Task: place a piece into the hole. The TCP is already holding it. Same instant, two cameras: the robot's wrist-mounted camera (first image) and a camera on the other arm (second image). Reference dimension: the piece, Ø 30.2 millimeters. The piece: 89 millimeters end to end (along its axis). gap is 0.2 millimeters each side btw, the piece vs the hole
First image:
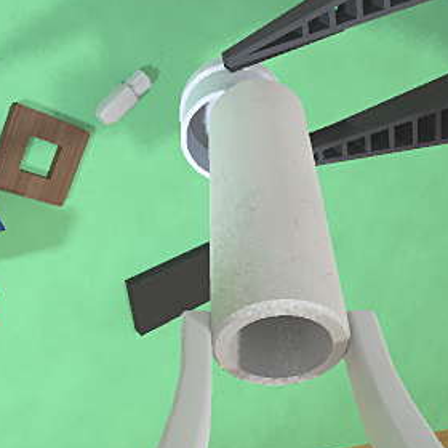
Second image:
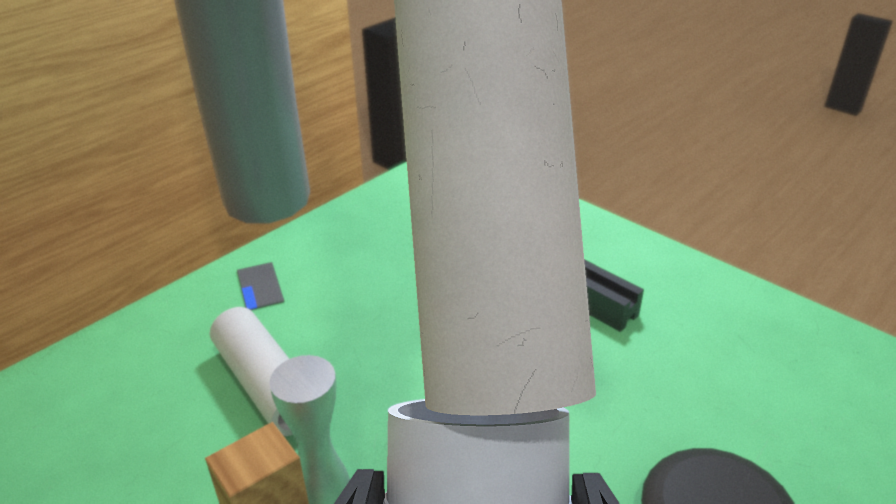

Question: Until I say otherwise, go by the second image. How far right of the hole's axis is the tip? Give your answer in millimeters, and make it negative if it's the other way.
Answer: 5.8
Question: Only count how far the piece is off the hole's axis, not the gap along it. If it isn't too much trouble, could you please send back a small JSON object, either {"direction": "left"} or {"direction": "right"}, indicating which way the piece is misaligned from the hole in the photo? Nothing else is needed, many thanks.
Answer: {"direction": "right"}
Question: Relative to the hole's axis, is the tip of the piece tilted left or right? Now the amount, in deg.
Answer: Right, 5 degrees
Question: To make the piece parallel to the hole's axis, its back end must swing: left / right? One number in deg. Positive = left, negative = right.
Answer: -5
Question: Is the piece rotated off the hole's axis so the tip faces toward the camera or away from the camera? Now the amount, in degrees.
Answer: Away, 1 degree
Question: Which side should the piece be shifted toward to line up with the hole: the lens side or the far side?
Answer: the far side
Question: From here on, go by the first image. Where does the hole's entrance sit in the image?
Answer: (231, 138)
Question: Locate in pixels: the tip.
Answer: (256, 123)
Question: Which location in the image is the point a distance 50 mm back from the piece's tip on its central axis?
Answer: (267, 228)
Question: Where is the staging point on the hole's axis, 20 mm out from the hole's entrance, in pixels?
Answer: (231, 171)
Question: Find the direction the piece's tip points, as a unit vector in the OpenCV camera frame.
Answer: [0.01, -0.73, 0.68]
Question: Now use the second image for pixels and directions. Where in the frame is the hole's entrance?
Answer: (478, 409)
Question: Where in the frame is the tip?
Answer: (510, 398)
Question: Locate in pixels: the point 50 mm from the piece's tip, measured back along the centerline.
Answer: (487, 119)
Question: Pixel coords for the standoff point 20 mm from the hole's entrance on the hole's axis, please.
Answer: (479, 303)
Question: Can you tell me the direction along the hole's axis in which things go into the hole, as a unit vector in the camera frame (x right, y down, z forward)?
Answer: [-0.01, 1.00, -0.06]
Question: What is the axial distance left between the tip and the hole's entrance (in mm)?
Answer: 3.6 mm
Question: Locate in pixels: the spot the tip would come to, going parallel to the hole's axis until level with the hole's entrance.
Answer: (510, 418)
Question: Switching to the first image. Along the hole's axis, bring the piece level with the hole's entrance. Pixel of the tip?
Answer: (256, 117)
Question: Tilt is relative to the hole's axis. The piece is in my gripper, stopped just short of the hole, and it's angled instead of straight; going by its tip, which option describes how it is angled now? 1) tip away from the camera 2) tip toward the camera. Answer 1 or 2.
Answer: 2
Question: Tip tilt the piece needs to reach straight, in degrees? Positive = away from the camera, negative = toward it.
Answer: +5°
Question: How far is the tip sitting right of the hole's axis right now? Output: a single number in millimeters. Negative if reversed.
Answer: 8.0
